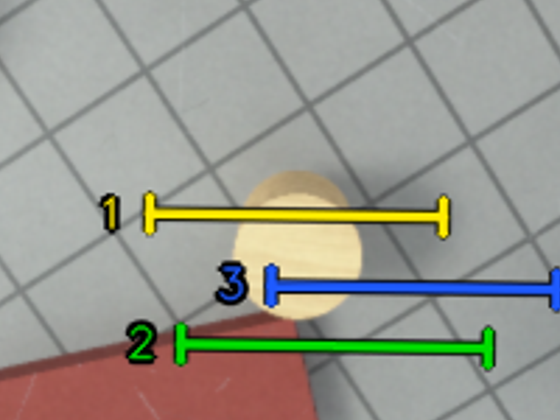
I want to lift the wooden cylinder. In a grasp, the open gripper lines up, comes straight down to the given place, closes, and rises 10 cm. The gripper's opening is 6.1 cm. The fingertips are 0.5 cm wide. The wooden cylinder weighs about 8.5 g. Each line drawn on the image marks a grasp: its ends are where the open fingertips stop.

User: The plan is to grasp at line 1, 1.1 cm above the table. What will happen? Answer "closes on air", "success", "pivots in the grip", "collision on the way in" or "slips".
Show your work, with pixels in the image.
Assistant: Open fingertips: (149, 213) and (443, 217)
Way in: clear.
The fingers overlap it by 1.9 cm from their tips.
Width at the pads: 2.3 cm
Once gripped, the pads press on it head-on.
Weight: about 8.5 g
Center of mass: (297, 240), 0.5 cm horizontally from the middle of where it's gripped
The pads can hold that.
Answer: success
